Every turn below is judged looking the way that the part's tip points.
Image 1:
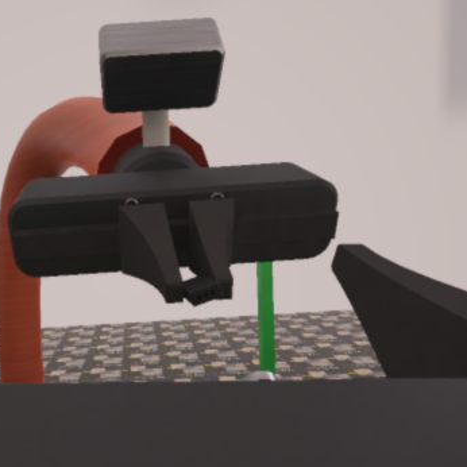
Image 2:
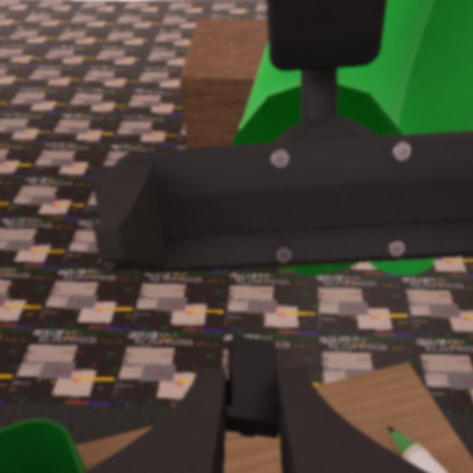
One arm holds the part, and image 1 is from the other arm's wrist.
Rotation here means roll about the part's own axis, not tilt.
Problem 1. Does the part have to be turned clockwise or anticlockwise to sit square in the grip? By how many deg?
16.3° anticlockwise
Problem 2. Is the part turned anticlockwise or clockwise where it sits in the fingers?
clockwise
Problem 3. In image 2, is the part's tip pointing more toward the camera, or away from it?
away
